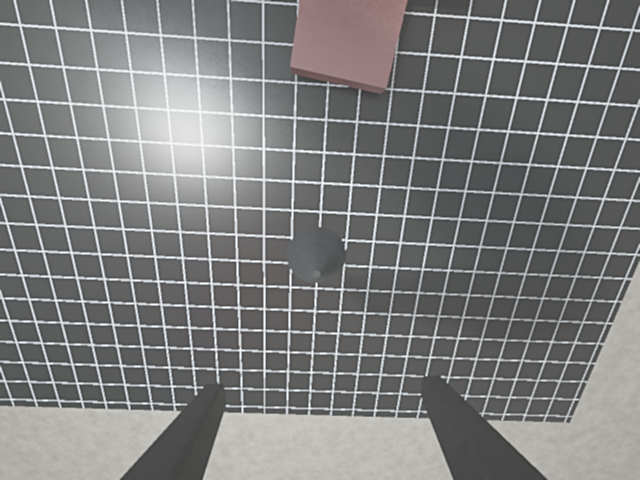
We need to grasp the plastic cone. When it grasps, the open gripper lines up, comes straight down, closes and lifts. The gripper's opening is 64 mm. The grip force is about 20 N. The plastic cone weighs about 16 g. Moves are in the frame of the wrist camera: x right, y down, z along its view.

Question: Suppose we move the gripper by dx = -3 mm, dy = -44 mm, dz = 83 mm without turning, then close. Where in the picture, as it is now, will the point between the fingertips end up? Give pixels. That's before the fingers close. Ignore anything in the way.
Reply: (317, 248)

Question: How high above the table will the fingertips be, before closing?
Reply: 20 mm

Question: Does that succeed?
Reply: No.

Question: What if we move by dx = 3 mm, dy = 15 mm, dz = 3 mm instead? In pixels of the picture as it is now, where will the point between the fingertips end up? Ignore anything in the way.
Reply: (332, 430)

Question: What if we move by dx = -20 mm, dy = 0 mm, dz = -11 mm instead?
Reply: (253, 411)

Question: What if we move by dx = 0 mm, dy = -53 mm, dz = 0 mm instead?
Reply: (323, 226)
